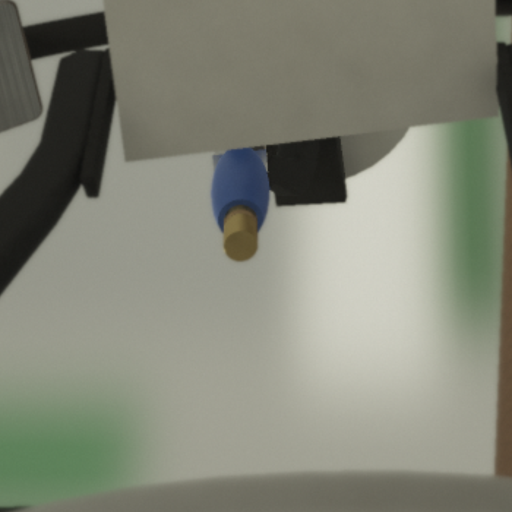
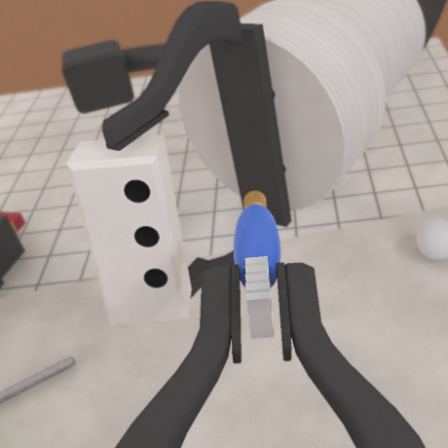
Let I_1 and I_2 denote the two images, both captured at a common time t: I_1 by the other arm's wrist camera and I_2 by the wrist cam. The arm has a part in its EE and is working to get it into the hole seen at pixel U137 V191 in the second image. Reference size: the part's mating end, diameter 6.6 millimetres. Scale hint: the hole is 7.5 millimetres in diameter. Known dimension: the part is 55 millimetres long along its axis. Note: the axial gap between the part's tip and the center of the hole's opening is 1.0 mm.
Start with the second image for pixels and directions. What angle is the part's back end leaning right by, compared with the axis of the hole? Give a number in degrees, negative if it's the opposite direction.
0
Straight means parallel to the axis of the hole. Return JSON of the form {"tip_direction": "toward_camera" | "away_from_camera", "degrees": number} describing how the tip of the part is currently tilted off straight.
{"tip_direction": "toward_camera", "degrees": 2}
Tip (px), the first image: (240, 246)
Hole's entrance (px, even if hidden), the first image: (188, 73)
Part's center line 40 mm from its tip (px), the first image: (240, 163)
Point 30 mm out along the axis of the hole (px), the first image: (191, 32)
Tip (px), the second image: (254, 200)
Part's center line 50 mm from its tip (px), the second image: (259, 303)
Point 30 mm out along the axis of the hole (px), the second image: (119, 243)
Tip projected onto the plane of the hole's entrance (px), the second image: (254, 198)
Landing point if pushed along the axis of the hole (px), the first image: (240, 249)
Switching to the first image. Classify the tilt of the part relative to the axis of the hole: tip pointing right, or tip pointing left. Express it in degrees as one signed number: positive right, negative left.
-2
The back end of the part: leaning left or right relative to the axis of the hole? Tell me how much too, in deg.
Right, 2 degrees
